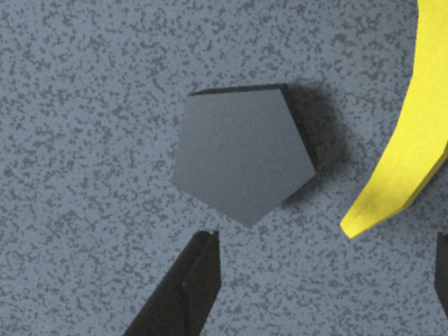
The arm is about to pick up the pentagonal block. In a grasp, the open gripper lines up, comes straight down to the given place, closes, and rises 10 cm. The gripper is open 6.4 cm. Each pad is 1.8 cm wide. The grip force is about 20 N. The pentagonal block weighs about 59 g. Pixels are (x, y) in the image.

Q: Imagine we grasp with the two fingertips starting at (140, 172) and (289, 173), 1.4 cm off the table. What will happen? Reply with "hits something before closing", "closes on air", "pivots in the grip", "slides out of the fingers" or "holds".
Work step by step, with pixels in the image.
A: Way in: a finger hits the pentagonal block at (289, 162).
Answer: hits something before closing
